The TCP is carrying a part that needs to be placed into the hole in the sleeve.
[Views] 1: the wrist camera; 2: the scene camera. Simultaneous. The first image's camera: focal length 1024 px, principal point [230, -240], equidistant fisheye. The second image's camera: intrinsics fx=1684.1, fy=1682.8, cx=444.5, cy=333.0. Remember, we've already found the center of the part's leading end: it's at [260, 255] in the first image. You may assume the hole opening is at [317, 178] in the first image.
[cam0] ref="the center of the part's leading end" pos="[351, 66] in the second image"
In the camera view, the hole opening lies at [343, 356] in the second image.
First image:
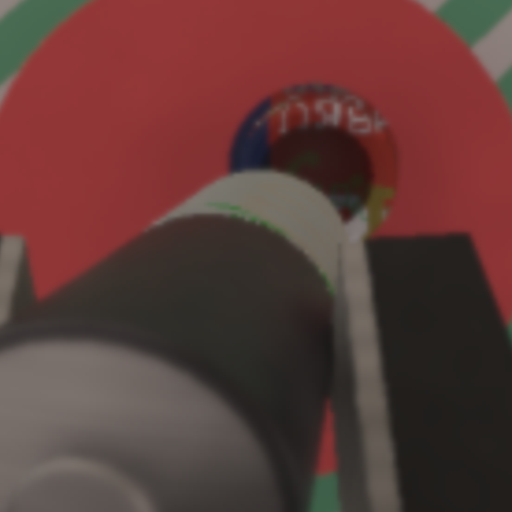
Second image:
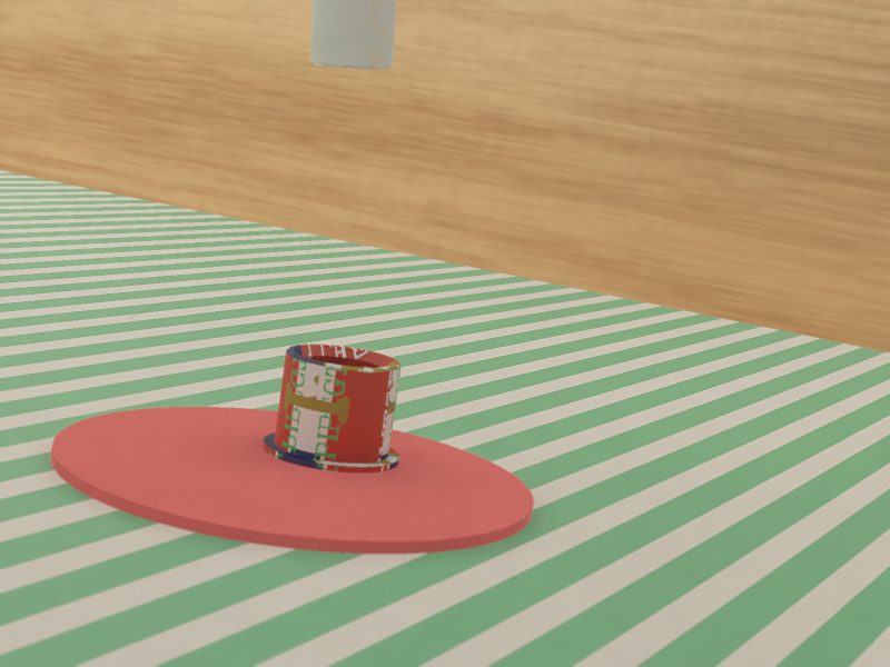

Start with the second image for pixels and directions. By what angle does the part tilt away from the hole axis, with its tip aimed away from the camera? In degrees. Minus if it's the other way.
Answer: +2
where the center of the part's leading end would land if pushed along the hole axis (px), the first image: [270, 185]
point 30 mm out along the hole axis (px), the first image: [325, 209]

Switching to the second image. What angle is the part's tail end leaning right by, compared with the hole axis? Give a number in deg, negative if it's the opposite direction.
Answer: -5
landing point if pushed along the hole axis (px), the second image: [313, 354]
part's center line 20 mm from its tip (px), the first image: [223, 314]
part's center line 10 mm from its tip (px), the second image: [354, 7]
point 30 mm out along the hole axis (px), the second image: [365, 190]

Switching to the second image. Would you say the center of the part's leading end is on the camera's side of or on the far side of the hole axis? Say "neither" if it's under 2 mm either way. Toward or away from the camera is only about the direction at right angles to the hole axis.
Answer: camera's side

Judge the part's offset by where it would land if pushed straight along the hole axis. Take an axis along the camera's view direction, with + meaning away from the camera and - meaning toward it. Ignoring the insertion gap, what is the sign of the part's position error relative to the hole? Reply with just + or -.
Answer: -

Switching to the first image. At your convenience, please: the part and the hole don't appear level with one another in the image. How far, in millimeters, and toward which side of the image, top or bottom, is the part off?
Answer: Toward the bottom, 1 mm
